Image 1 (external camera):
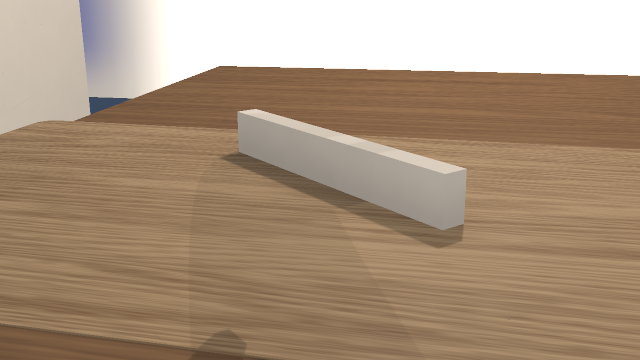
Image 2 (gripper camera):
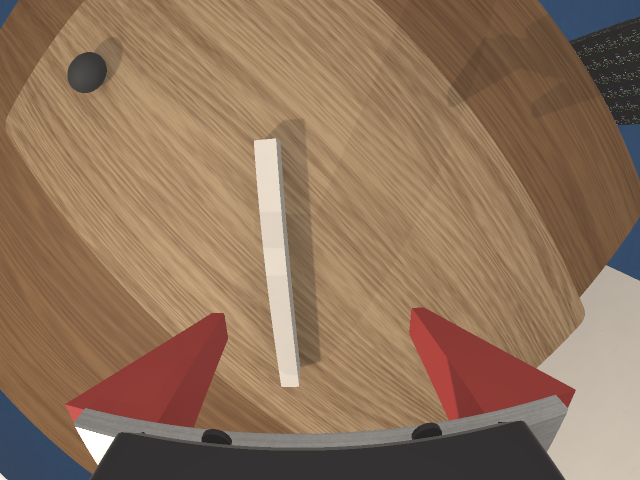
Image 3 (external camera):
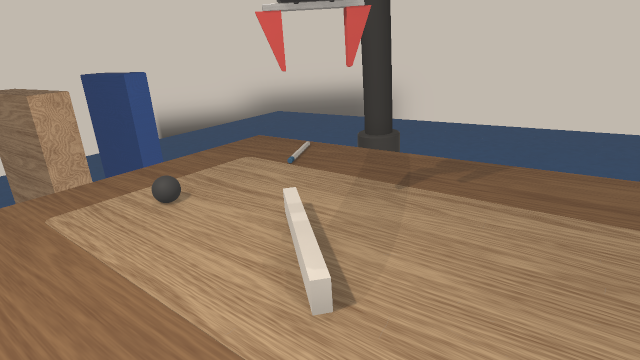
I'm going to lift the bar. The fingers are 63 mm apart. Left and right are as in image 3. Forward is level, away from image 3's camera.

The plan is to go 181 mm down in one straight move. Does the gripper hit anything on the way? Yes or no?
Yes
